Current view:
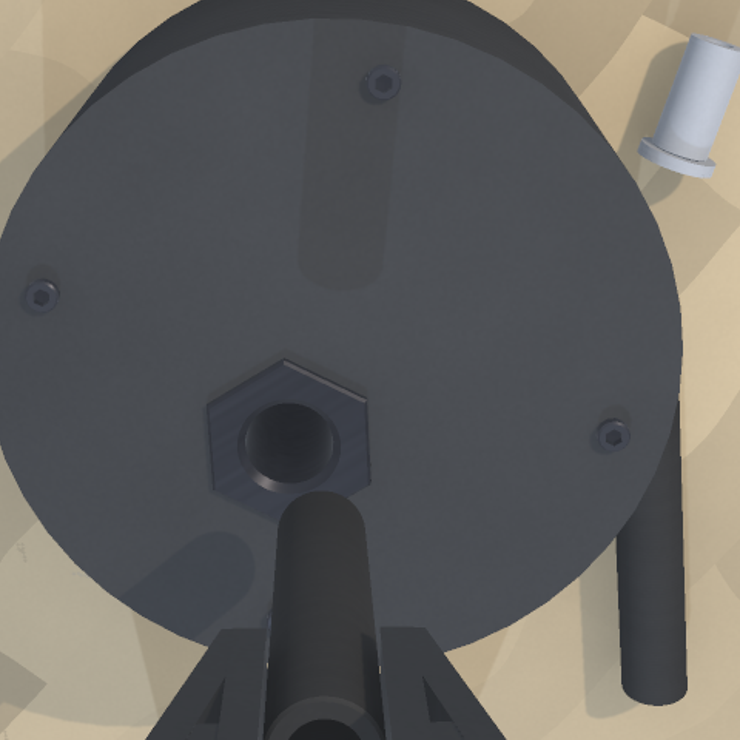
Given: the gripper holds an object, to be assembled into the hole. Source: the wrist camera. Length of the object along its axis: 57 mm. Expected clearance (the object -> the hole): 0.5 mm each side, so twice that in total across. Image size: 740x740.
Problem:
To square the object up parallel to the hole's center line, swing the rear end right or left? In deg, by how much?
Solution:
1° left

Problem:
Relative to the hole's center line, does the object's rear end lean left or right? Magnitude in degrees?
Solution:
1° right

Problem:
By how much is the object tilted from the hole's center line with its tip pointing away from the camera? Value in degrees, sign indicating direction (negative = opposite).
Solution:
10

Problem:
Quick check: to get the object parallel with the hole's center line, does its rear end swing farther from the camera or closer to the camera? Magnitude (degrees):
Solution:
10° farther

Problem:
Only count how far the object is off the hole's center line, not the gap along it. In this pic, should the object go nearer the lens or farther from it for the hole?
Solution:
Nearer
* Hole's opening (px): [289, 447]
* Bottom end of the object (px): [321, 533]
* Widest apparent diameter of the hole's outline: 89 px
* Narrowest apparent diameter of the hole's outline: 80 px
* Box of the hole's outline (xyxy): [244, 406, 333, 486]
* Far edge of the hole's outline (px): [286, 487]
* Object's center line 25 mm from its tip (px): [322, 613]
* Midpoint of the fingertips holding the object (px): [323, 678]
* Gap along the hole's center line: 17 mm
